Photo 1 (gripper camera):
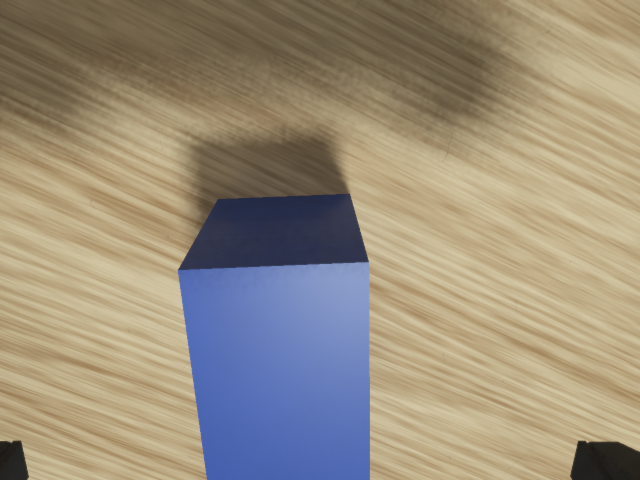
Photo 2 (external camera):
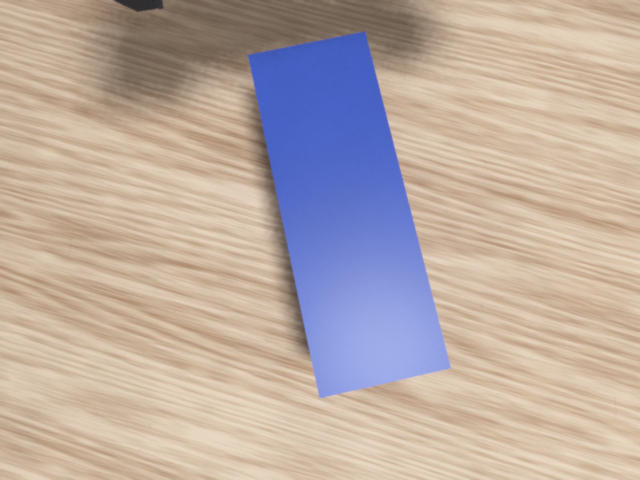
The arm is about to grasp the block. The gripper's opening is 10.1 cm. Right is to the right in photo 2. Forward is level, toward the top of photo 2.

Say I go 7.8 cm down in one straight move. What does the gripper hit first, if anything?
Nothing
